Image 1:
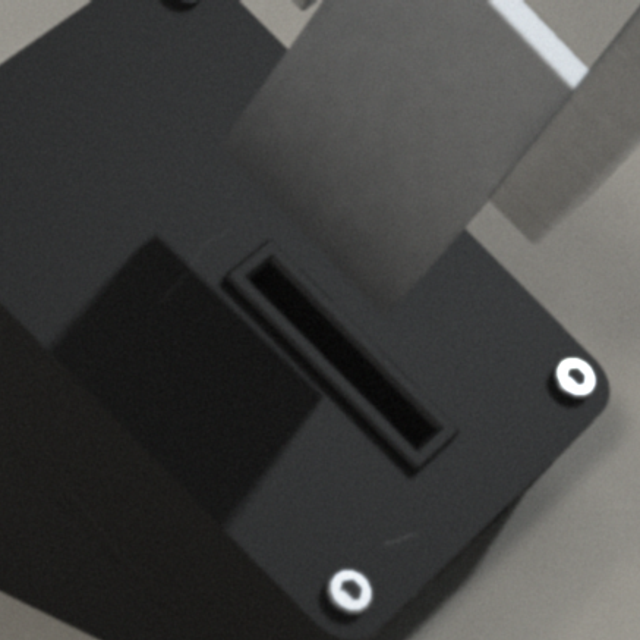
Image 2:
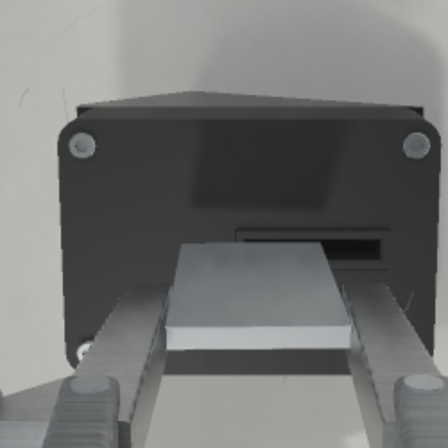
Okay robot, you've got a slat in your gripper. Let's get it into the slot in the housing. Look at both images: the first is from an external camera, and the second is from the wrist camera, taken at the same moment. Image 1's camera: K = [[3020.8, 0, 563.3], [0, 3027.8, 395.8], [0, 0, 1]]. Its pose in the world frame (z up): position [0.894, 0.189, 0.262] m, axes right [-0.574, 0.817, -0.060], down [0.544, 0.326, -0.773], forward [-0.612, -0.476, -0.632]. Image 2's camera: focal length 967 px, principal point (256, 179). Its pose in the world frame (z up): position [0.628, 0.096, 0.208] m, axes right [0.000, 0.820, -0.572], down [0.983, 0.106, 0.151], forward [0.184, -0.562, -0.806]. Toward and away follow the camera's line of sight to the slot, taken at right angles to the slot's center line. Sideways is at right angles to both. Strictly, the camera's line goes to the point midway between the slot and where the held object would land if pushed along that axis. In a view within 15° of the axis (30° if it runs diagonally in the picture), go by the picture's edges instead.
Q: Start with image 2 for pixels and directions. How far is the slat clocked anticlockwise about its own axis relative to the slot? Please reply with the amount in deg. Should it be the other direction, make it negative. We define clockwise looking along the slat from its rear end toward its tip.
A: 0.0
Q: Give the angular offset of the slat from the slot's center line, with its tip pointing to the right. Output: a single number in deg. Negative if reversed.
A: -1.6
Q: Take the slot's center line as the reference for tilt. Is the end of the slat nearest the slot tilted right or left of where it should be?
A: left
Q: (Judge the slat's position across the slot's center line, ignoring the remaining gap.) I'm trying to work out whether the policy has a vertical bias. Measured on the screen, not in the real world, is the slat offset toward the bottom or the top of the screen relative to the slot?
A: Top
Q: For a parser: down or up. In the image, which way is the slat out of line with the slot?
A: up
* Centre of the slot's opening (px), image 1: (344, 352)
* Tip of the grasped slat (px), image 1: (310, 223)
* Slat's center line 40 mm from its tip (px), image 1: (447, 49)
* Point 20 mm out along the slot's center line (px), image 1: (406, 273)
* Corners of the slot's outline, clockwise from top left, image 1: (250, 277), (272, 259), (438, 426), (417, 446)
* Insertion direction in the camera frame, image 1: [-0.42, 0.45, 0.79]
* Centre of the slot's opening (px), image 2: (312, 250)
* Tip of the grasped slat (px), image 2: (251, 251)
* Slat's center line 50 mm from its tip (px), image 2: (258, 333)
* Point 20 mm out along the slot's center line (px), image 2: (318, 276)
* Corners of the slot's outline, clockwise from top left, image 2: (245, 240), (380, 240), (379, 260), (245, 260)
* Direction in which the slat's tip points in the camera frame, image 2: [-0.03, -0.18, 0.98]
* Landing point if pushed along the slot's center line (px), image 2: (251, 239)
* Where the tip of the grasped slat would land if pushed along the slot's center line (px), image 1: (281, 264)
